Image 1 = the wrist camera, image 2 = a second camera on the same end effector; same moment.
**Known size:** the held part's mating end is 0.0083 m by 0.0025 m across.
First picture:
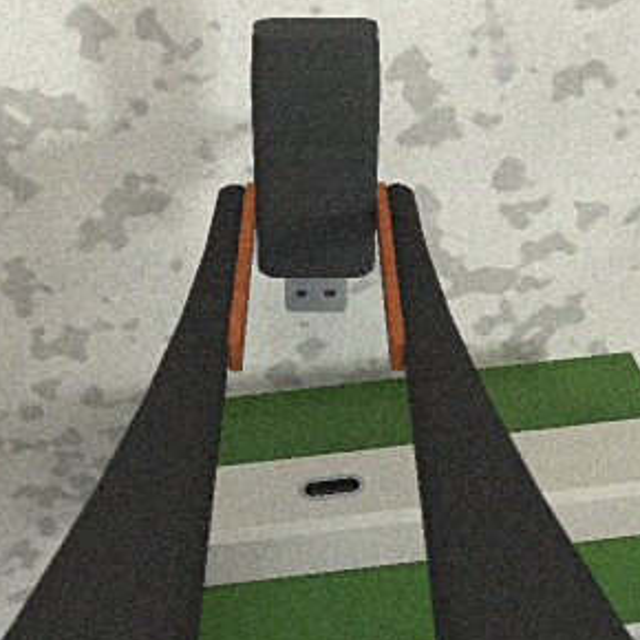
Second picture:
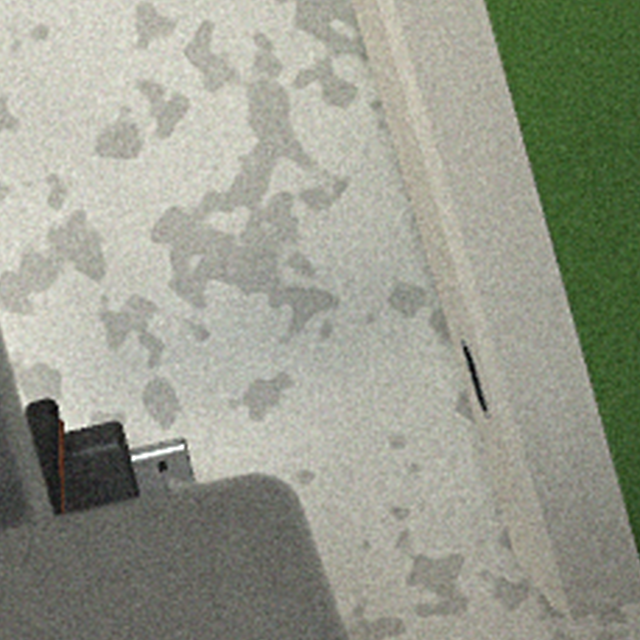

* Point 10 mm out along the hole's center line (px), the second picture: [395, 404]
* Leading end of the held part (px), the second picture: [192, 468]
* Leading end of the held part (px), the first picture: [316, 308]
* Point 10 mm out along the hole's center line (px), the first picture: [328, 441]
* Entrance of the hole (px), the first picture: [332, 487]
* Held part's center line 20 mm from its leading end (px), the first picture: [315, 177]
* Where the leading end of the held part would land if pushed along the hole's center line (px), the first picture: [332, 486]
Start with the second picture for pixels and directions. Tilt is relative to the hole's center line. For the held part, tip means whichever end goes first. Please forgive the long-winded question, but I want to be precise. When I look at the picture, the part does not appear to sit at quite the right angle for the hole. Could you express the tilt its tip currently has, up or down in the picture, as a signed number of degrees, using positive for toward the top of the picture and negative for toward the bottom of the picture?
-4°
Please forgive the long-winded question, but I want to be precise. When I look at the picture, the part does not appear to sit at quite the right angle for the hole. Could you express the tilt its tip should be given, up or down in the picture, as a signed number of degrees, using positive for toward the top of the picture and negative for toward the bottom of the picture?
+4°
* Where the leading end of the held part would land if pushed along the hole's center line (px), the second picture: [475, 379]
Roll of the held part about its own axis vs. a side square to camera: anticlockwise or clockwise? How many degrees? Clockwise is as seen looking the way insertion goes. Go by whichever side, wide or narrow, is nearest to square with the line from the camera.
29° clockwise
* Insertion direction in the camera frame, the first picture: [0.07, 0.83, 0.56]
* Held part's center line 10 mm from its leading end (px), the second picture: [111, 486]
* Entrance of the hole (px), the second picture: [475, 379]
